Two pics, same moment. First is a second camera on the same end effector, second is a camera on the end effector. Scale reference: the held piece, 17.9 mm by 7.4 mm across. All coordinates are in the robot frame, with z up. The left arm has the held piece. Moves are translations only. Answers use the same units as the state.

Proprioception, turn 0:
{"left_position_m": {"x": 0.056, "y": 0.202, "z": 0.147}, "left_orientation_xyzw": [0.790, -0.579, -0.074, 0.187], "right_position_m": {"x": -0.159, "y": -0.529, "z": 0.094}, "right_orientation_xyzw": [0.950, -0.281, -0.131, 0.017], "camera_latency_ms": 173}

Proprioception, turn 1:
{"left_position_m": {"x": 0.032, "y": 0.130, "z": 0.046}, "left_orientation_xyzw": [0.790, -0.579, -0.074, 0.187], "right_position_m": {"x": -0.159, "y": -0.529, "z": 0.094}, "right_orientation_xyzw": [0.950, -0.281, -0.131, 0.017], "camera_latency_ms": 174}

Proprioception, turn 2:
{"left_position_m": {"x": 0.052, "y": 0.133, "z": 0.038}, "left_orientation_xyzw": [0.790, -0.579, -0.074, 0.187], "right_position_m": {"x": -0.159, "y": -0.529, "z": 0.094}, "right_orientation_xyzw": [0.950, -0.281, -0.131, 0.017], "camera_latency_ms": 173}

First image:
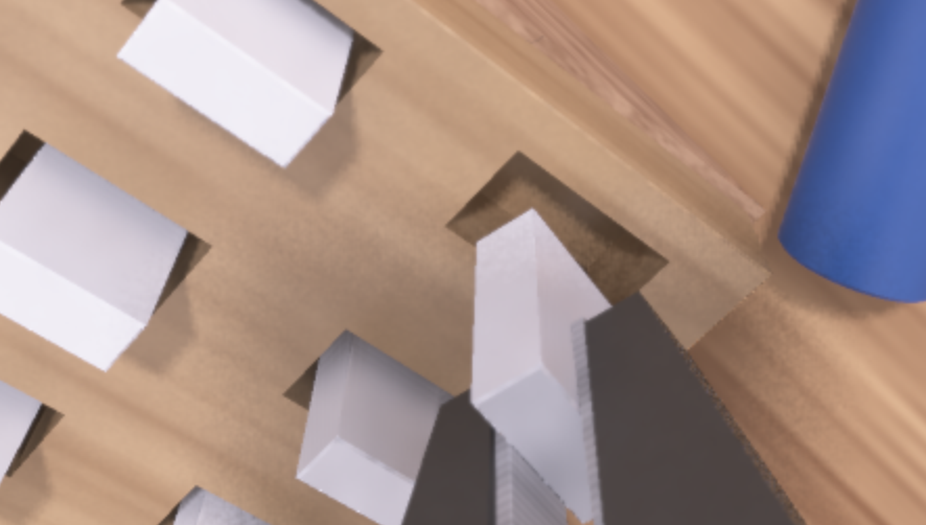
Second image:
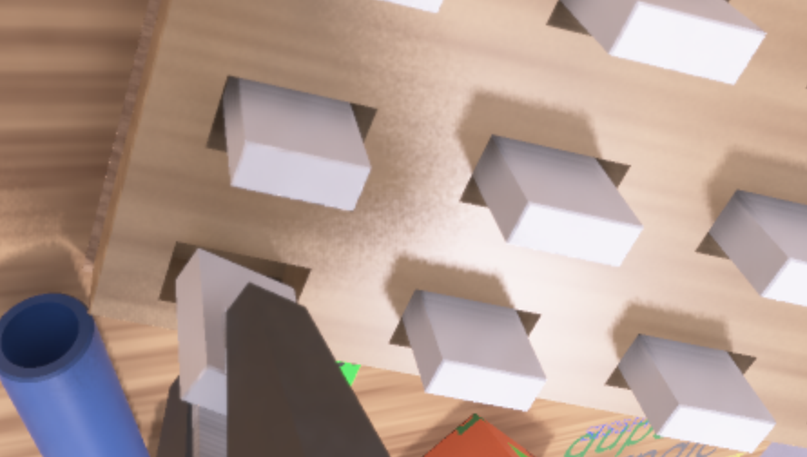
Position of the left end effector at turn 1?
{"x": 0.032, "y": 0.130, "z": 0.046}
